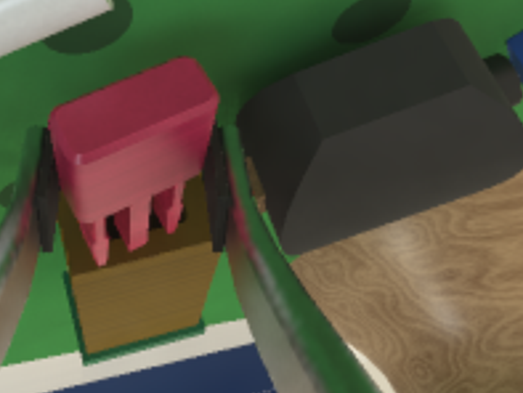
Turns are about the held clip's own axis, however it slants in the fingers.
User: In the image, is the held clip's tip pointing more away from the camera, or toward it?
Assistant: Away

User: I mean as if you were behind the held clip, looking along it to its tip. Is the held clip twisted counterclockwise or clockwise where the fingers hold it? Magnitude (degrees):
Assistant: 26 deg counterclockwise

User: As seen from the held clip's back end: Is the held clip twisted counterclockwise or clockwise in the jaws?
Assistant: Counterclockwise
